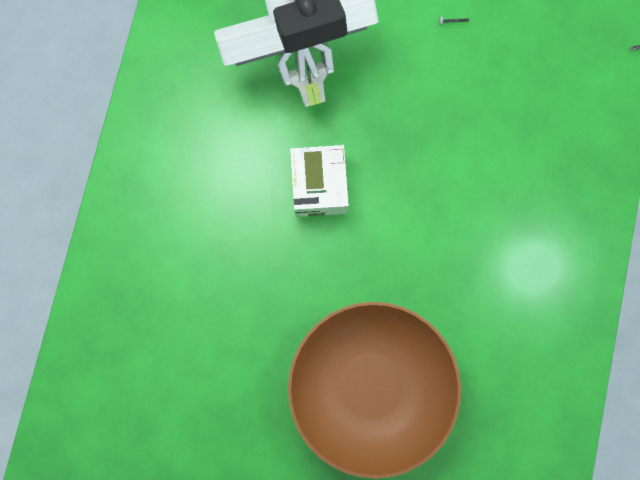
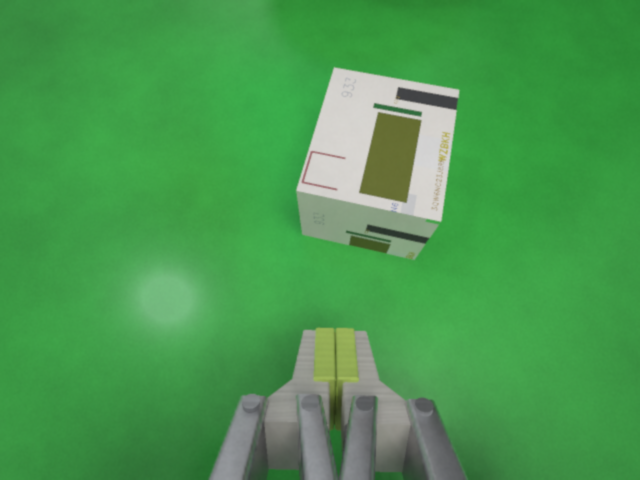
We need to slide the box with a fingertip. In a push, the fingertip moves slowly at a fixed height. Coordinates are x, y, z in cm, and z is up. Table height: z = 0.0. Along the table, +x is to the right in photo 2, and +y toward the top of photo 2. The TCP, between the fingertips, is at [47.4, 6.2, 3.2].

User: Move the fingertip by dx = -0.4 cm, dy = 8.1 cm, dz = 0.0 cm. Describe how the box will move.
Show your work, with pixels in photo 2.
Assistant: The push goes from [334, 352] to [323, 155].
In photo 2, it goes mostly up.
The center of mass is at [375, 167]. Projected to the push's height, it's at [378, 153].
The push's line passes left of the center of mass.
Pushing up, left of the center of mass, turns it clockwise.
Answer: It slides, and turns clockwise by about 25° (seen from above).

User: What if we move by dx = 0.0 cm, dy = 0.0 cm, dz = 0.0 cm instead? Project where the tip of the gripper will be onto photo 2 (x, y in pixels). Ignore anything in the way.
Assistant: [333, 352]

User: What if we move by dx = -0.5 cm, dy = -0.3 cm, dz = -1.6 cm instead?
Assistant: [320, 364]

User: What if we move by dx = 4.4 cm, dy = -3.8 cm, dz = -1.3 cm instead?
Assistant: [464, 473]
